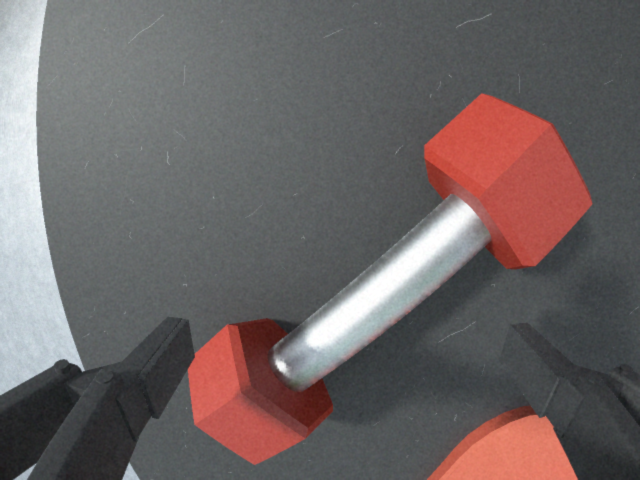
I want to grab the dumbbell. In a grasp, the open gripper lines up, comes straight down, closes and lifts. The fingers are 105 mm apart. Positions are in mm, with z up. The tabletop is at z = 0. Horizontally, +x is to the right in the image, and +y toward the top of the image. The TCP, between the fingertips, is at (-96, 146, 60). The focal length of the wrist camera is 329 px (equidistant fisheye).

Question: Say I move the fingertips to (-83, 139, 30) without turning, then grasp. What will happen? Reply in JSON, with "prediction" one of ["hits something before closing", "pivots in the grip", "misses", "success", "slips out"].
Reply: {"prediction": "hits something before closing"}

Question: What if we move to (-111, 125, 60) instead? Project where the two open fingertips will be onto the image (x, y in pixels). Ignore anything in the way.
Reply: (167, 383) and (453, 395)

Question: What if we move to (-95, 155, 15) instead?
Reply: (229, 268) and (464, 274)
